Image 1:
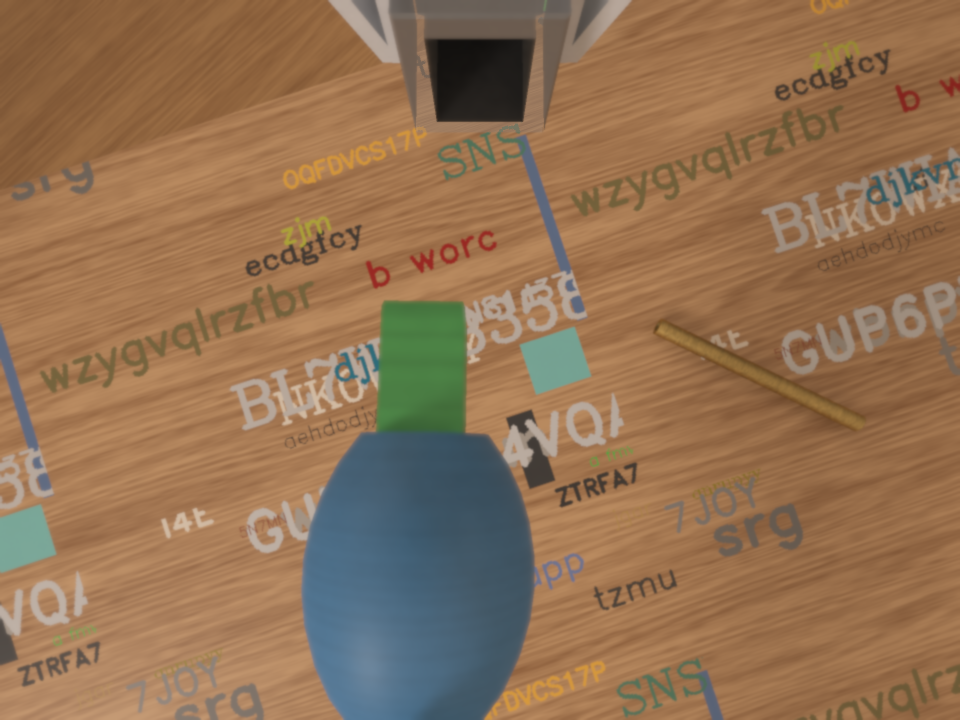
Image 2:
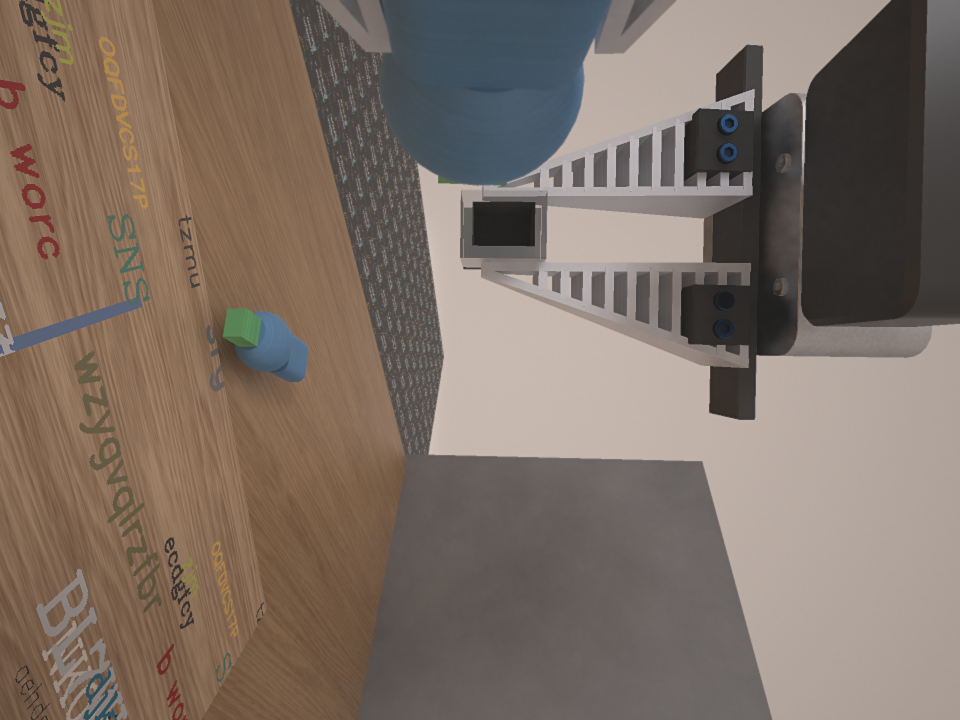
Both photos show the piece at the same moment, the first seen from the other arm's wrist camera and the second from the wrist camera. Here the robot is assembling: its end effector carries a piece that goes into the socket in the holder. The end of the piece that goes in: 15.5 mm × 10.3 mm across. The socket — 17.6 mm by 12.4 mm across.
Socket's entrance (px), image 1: (480, 85)
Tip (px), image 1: (428, 315)
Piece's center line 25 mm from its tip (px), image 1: (423, 501)
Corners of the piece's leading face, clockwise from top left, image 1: (384, 300), (462, 301), (465, 327), (401, 326)
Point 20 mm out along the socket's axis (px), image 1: (480, 238)
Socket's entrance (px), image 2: (503, 223)
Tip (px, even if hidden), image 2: (472, 163)
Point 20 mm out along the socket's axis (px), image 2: (505, 204)
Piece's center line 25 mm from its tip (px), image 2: (478, 113)
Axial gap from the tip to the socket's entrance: 28 mm
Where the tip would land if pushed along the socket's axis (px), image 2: (475, 198)
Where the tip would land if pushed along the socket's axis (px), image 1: (430, 119)
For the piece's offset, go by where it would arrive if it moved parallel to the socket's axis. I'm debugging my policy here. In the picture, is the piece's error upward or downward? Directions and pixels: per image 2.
Upward
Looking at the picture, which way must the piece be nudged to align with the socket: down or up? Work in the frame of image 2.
Down
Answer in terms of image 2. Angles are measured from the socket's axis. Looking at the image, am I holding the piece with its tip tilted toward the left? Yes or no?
Yes
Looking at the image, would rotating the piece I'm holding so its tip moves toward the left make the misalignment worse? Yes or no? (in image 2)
Yes
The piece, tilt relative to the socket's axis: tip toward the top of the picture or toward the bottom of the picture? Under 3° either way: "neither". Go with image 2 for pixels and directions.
neither
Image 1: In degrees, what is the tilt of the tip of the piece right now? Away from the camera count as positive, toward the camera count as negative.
+4°
